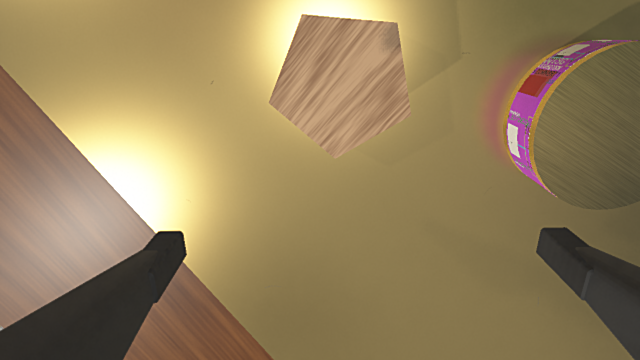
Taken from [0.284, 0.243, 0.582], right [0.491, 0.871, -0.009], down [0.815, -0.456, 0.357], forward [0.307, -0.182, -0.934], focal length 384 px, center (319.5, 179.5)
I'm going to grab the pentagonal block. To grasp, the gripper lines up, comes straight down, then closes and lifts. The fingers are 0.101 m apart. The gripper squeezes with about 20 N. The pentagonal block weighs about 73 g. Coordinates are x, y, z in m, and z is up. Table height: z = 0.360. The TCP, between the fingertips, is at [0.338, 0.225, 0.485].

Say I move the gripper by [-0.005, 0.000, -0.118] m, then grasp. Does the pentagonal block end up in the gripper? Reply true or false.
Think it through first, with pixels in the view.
Open fingertips: [250, 131] and [427, 129]
Their height above the table: 0.008 m
Way in: clear.
The fingers overlap it by 0.032 m from their tips.
They meet a corner or a slope.
That's too steep for friction to hold.
Answer: false
